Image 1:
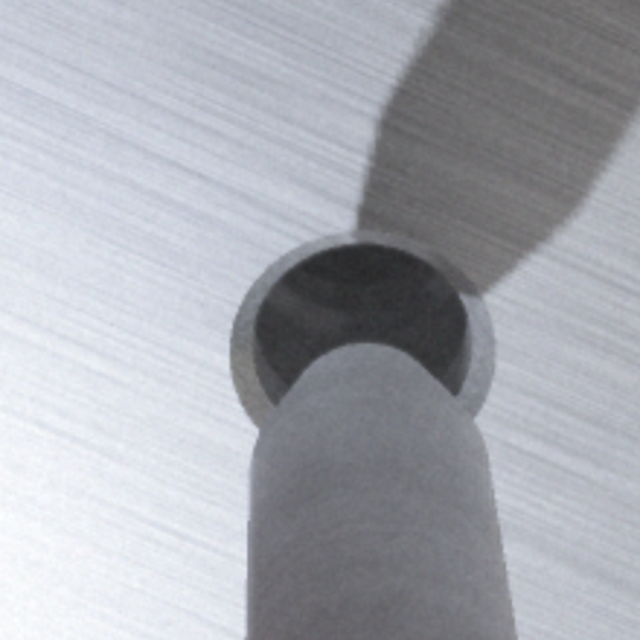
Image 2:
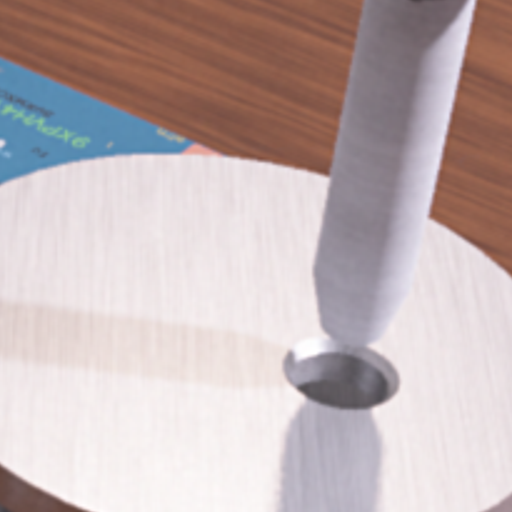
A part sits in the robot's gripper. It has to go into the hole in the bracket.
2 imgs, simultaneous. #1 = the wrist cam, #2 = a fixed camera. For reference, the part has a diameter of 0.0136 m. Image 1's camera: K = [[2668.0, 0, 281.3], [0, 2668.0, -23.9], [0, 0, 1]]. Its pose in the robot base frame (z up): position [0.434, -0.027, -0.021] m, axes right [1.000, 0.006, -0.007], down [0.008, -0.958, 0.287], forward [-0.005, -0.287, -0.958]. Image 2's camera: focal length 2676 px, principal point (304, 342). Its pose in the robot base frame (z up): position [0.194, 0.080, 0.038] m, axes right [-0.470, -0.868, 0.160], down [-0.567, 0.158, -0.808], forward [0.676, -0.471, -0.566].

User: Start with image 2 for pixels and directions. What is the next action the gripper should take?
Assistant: It's lined up and straight, so push it straight in.
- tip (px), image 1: (365, 412)
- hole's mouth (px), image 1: (362, 355)
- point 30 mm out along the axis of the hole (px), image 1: (375, 602)
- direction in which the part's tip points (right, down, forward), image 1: [0.00, -0.29, 0.96]
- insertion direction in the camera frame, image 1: [0.01, -0.29, 0.96]
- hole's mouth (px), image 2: (341, 373)
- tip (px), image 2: (351, 326)
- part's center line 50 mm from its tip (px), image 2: (419, 1)
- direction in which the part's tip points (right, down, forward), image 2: [-0.16, 0.81, 0.56]
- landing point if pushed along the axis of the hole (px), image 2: (342, 373)
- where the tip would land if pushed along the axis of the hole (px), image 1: (362, 356)
